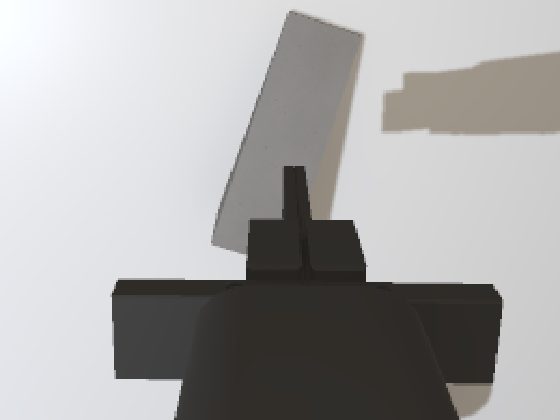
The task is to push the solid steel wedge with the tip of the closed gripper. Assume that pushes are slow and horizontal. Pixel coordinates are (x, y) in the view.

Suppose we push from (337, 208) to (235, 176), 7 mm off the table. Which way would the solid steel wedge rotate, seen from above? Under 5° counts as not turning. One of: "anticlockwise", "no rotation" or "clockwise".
clockwise
